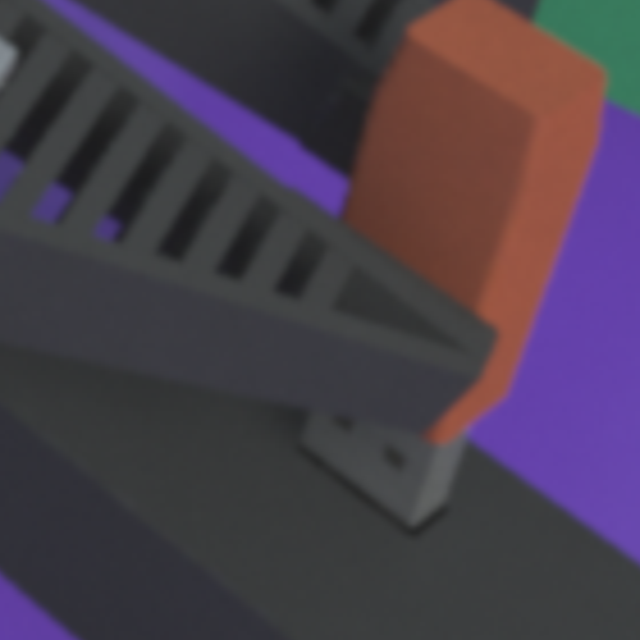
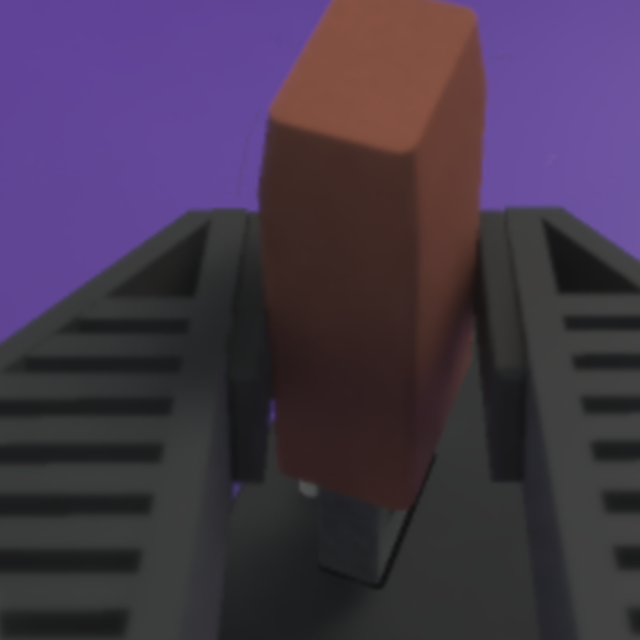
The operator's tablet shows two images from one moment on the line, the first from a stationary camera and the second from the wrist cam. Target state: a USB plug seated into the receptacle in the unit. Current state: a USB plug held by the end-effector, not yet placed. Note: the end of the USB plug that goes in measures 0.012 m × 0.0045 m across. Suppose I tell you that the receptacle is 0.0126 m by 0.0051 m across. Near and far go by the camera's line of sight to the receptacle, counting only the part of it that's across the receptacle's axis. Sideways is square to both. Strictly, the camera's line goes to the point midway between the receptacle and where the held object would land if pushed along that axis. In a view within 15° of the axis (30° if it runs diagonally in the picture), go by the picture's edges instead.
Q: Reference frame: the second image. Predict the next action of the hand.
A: It's lined up and straight, so guide it straight in.
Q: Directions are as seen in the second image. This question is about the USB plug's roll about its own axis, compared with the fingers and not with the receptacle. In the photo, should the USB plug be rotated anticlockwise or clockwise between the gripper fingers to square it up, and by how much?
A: It should be rotated 20° anticlockwise between the fingers.
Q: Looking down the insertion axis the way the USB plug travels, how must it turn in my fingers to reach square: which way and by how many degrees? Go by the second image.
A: Counterclockwise, 20 degrees
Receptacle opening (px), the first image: (371, 478)
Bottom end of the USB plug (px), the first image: (370, 472)
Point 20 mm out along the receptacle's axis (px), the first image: (428, 308)
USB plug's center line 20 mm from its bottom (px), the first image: (425, 302)
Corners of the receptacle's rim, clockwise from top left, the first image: (293, 448), (331, 420), (451, 509), (413, 539)
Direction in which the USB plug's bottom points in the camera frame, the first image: [-0.07, 0.75, 0.65]
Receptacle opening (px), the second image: (379, 509)
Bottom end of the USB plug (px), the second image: (376, 508)
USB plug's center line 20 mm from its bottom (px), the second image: (376, 342)
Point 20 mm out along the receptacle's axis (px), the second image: (378, 342)
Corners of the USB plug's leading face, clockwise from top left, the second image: (376, 435), (431, 452), (377, 586), (319, 567)
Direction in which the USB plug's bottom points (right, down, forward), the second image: [0.00, 0.73, 0.68]
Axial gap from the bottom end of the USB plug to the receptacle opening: 0.4 mm
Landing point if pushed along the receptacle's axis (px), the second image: (376, 511)
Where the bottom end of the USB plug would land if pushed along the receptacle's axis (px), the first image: (369, 476)
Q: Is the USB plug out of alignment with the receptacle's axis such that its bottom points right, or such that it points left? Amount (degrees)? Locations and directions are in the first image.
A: 0°
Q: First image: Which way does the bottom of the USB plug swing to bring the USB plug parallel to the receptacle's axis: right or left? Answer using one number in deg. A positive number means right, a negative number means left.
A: 0
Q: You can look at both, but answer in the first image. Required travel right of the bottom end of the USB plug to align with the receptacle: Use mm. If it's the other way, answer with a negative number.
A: 0.2
